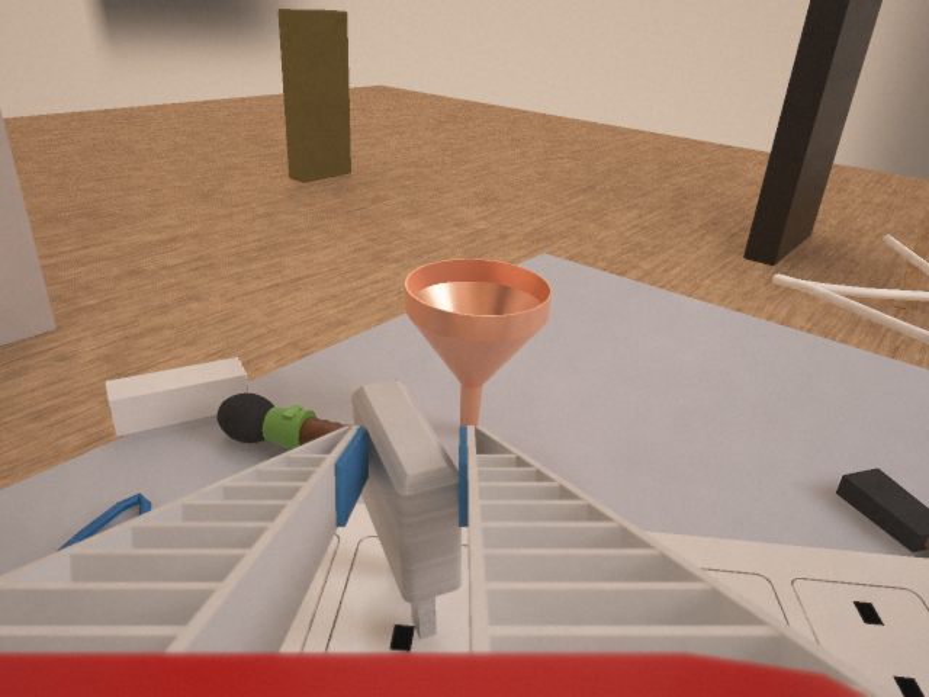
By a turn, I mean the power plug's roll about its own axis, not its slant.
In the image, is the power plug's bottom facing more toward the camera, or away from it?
away

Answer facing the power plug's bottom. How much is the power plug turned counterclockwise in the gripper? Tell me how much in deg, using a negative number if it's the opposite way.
-22
